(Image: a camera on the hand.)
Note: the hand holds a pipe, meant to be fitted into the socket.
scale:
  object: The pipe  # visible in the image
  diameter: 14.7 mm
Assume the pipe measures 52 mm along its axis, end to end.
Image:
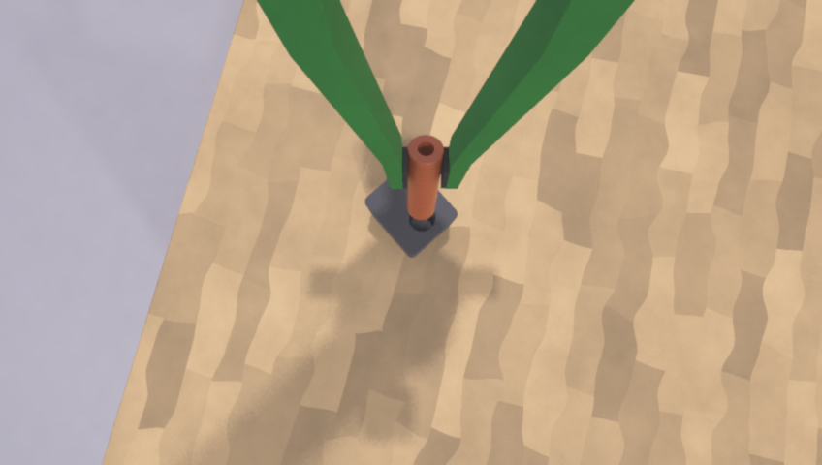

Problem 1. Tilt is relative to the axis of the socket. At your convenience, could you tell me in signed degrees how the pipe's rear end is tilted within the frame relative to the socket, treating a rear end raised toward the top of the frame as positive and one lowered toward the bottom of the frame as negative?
+17°

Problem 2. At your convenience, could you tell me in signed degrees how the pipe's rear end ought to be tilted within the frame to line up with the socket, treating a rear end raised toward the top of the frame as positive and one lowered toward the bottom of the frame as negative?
-17°

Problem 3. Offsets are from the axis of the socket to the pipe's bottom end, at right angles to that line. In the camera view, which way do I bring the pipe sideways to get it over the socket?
To the right
